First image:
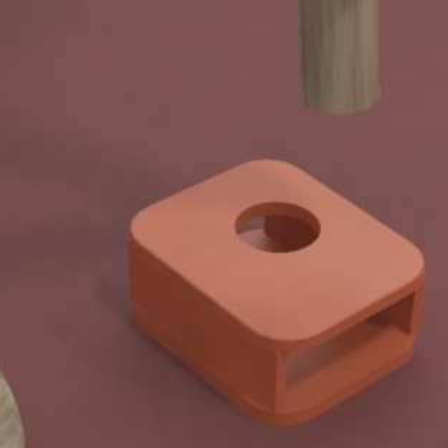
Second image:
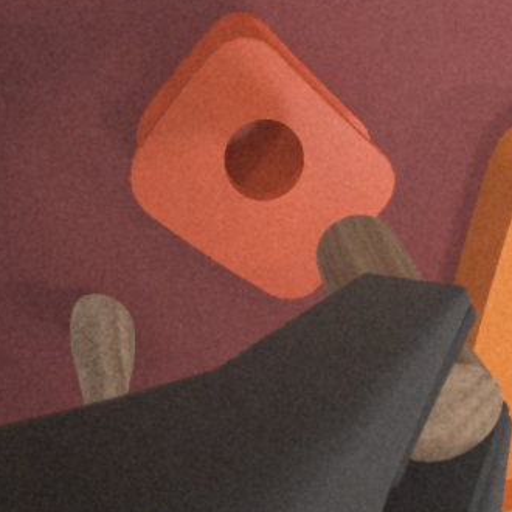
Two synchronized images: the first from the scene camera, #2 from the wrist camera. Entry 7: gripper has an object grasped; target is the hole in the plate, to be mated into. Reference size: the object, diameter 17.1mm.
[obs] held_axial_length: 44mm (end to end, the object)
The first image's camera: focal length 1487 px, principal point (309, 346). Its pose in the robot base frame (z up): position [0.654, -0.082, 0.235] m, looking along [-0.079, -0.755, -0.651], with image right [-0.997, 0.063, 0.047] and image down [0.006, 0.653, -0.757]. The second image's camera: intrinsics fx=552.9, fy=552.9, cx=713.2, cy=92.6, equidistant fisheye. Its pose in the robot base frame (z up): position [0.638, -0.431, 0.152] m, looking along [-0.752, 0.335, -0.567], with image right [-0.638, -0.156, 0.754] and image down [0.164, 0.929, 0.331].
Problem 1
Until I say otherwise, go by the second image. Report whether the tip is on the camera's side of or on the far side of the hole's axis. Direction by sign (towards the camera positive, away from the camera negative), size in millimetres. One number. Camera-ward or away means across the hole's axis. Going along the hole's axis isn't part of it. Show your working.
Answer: The second image: tip at (358, 256), hole at (264, 161)
The first image: tip at (340, 96), hole at (277, 226)
Let g be the gap along the axis, d the offset away from the second image's camera, and s the offset to the right in the second image
s ≈ 11.4 mm
In the second image it looks 21.7 mm out along the axis: 0.44 g + 0.89 d - 0.08 s = 21.7
In the first image it looks 29.0 mm out along the axis: 0.81 g - 0.57 d + 0.14 s = 29.0
Solving: g = 38.4 mm, d = 6.4 mm
Final answer: -6.4
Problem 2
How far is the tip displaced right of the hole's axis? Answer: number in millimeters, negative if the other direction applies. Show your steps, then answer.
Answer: Tip at (358, 256), hole at (264, 161)
Gap along the axis ≈ 38.4 mm
Pushed straight in, it lands at (313, 166)
Its miss has a component of 44.7 px right
Scale that way ≈ 3.92 px/mm
Offset = 44.7 / 3.92 = 11.4 mm
Final answer: 11.4
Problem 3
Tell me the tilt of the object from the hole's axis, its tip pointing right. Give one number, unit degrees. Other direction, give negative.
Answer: 3
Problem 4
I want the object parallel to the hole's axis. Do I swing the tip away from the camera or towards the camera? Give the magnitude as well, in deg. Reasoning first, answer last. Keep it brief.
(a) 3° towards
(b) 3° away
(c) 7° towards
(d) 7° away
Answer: If it were straight, the object would be seen about 38° from end-on
It's seen about 31° from end-on
Its rear end leans 38 - 31 = 7° towards the camera, so its tip points away from the camera
Final answer: c
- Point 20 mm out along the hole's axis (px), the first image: (280, 156)
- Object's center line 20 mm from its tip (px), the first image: (338, 10)
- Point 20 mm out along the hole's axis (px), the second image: (277, 204)
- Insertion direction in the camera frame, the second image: [-0.75, -0.33, 0.57]
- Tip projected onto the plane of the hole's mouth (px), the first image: (330, 237)
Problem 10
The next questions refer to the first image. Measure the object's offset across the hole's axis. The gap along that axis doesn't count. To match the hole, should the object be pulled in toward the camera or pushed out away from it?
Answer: Pushed out
